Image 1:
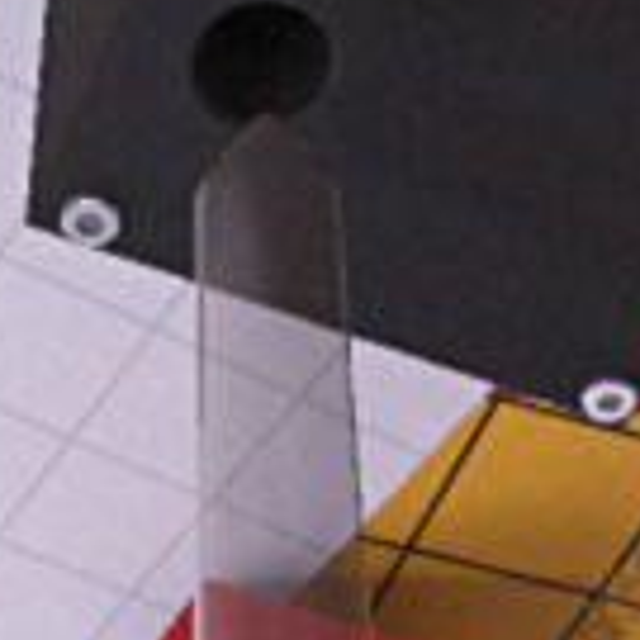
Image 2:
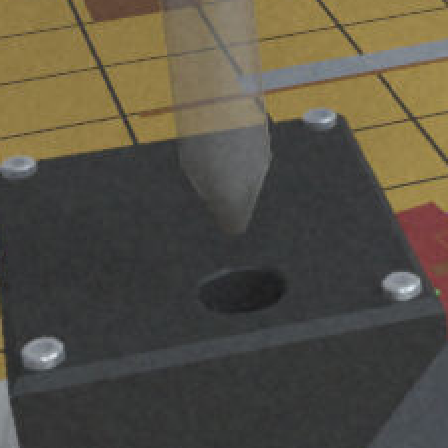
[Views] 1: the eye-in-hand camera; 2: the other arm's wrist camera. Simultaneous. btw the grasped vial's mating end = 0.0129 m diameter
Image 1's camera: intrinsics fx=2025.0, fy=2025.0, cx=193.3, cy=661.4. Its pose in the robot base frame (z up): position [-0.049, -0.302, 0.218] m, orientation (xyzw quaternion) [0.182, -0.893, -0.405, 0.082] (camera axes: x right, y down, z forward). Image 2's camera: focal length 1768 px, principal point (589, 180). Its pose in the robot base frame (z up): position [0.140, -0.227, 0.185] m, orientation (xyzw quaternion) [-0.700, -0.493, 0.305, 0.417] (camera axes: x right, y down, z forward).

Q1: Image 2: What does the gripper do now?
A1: It's lined up and straight, so slide it straight in.
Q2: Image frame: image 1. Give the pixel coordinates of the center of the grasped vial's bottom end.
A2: (265, 128)
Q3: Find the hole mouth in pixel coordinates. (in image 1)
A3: (263, 66)
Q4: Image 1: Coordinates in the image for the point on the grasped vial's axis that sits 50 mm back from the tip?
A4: (278, 502)
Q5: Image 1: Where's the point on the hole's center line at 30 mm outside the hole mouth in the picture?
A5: (271, 258)
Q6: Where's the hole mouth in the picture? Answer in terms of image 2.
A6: (242, 288)
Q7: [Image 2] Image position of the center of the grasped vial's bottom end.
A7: (234, 229)
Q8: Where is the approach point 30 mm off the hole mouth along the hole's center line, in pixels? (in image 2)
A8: (219, 111)
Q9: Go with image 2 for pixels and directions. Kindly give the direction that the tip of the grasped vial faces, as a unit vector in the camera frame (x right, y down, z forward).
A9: [0.01, 0.88, 0.47]
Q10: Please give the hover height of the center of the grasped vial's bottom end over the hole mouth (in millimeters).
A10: 10.4 mm
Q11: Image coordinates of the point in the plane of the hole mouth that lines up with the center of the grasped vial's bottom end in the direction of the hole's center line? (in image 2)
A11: (242, 288)
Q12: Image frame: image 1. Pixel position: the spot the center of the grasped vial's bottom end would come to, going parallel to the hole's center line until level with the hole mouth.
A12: (263, 66)
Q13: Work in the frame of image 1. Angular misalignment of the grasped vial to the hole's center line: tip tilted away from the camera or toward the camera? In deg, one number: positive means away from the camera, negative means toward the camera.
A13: 0
